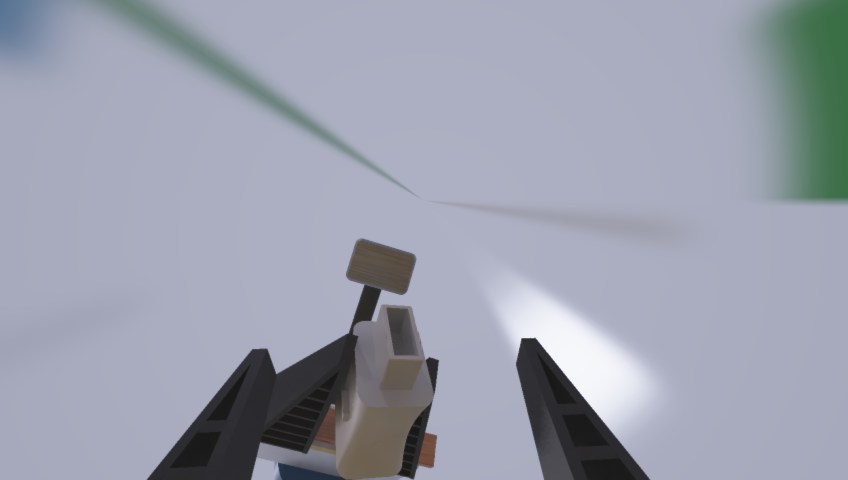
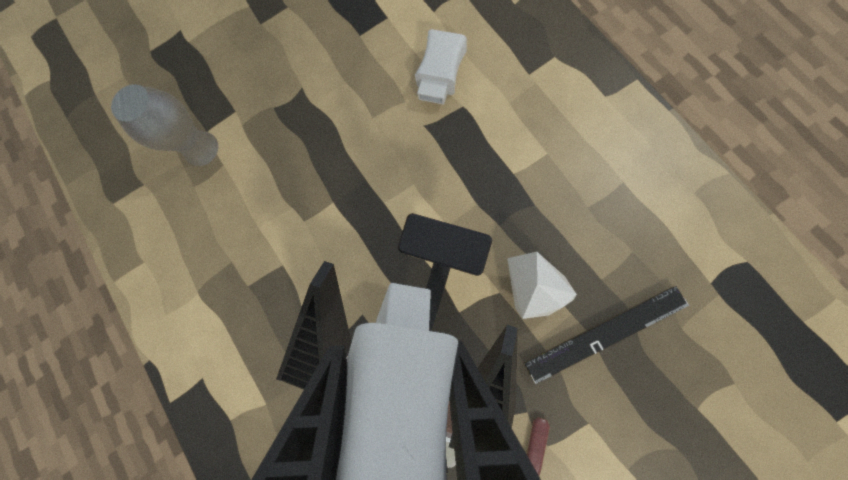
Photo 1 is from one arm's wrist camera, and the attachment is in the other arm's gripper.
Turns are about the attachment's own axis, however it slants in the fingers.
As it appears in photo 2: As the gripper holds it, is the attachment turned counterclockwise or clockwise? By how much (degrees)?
clockwise, 14 degrees

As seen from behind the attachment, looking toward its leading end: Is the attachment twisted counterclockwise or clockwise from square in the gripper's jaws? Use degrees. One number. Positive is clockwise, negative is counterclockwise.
14
